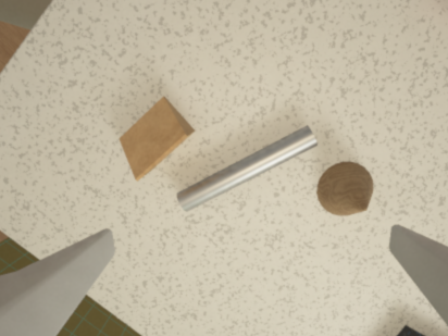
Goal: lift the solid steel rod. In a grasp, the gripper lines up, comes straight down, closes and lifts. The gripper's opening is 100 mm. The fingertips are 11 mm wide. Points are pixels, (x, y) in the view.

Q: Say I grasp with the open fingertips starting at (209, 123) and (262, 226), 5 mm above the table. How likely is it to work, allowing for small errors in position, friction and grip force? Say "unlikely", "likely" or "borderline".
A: likely
